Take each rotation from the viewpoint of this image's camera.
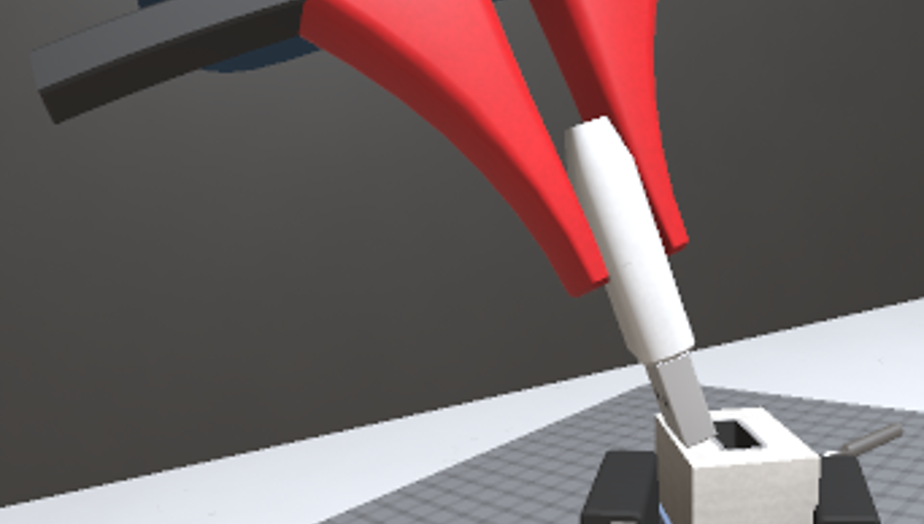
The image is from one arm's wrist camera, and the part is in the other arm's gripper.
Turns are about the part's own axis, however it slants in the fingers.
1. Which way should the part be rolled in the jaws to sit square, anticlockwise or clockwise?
Anticlockwise

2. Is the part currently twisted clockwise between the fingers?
Yes
